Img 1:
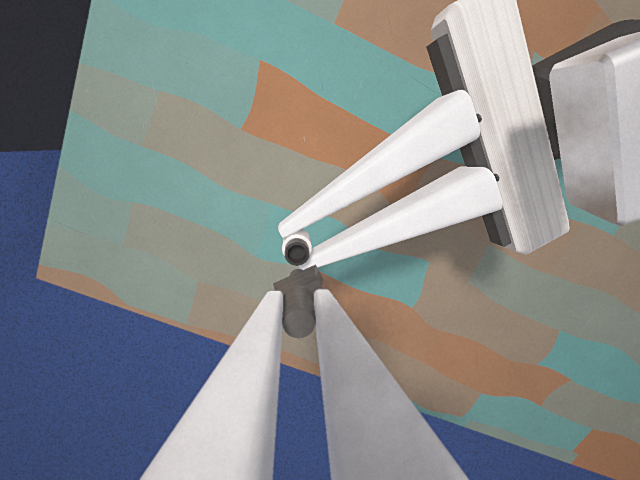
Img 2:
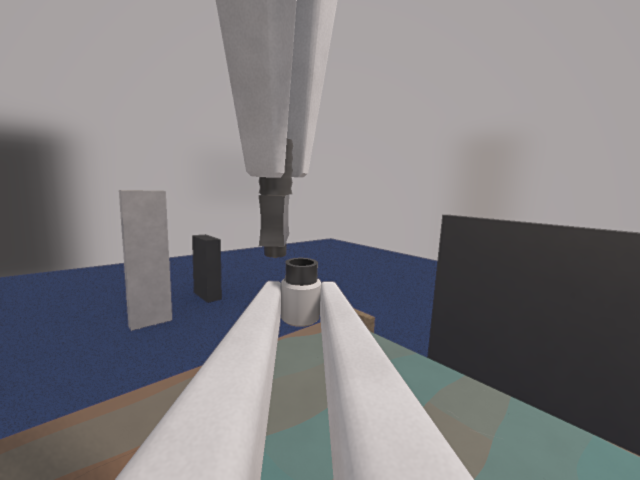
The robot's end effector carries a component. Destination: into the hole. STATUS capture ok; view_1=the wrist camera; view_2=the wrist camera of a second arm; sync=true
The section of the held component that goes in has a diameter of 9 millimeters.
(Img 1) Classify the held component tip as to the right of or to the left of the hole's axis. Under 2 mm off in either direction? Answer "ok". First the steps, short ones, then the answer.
Tip at (298, 276), hole at (297, 254)
Gap along the axis ≈ 1.4 mm
Pushed straight in, it lands at (298, 275)
Its miss has a component of 0.9 px right
Scale that way ≈ 1.96 px/mm
Offset = 0.9 / 1.96 = 0.5 mm
=> ok
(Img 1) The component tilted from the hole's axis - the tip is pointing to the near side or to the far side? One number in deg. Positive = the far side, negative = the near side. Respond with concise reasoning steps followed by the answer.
If it were straight, the component would be seen about 23° from end-on
It's seen about 23° from end-on
Its tail end leans 23 - 23 = 0°
=> 0
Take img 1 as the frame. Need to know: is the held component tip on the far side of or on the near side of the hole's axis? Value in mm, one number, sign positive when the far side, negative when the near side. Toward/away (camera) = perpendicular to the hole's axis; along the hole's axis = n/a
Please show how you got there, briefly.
Img 1: tip at (298, 276), hole at (297, 254)
Img 2: tip at (275, 254), hole at (301, 262)
Let g be the gap along the axis, d the offset away from img 1's camera, and s the offset to the right in img 1
s ≈ 0.4 mm
In img 1 it looks 11.5 mm out along the axis: 0.33 g + 0.94 d = 11.5
In img 2 it looks 2.7 mm out along the axis: 0.96 g + 0.13 d - 0.26 s = 2.7
Solving: g = 1.3 mm, d = 11.8 mm
=> 11.8
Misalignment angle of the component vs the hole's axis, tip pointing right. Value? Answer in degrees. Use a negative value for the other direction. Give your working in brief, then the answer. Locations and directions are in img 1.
Tip at (298, 276)
30 mm back along its center line: (298, 305)
If it were straight, that would be at (298, 305)
The difference has a component of 0.0 px right
At about 2.39 px/mm, that's 0.0 / 2.39 = 0.0 mm
Its tail end leans asin(0.0 / 30) = 0° that way
=> 0
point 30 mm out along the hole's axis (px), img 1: (297, 278)
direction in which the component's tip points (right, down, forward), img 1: [-0.08, -0.29, 0.96]
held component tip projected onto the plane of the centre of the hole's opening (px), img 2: (275, 258)
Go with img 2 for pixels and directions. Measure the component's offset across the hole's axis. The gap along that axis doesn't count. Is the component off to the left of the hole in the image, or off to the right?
It's off to the left.
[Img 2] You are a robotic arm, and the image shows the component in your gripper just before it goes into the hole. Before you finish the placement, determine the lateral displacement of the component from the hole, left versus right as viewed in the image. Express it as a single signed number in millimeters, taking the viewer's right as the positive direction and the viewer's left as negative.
-10.5 mm
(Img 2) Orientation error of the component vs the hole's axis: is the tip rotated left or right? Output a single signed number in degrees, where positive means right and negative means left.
0
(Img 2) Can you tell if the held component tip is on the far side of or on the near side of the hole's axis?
far side
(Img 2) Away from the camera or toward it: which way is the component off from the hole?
away
